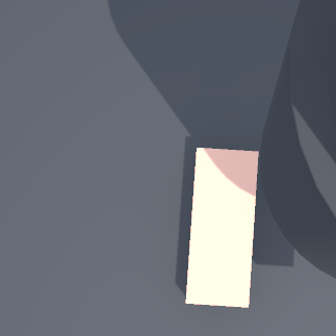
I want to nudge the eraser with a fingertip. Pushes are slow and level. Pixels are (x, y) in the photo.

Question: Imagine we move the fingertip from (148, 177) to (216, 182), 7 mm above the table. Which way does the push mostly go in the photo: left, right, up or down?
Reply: right

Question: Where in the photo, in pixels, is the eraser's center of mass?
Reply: (222, 227)

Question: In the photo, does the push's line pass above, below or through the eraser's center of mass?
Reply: Above it

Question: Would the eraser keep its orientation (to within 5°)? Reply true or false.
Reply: false
